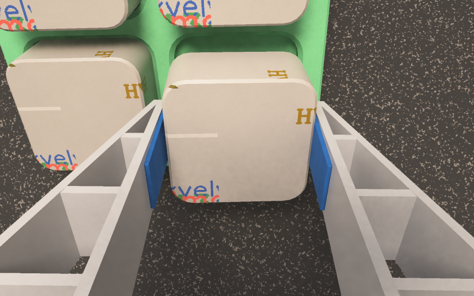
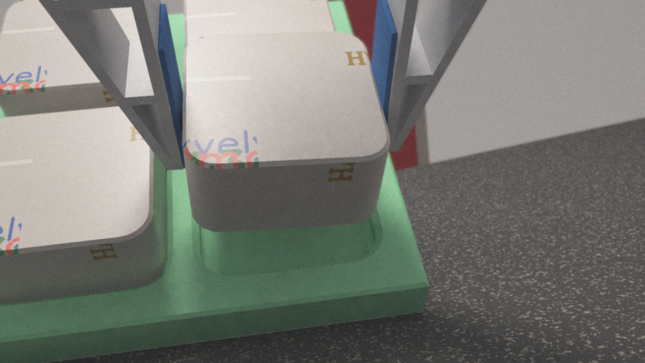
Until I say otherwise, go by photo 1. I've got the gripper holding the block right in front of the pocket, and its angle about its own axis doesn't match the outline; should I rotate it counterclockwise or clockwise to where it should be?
Rotate it 2° counterclockwise.

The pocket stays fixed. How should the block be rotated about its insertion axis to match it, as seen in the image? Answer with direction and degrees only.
counterclockwise 2 degrees

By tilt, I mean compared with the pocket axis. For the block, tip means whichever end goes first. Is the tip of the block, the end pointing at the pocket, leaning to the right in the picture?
No

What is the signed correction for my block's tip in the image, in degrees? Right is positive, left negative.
3°

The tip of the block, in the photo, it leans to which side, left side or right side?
left
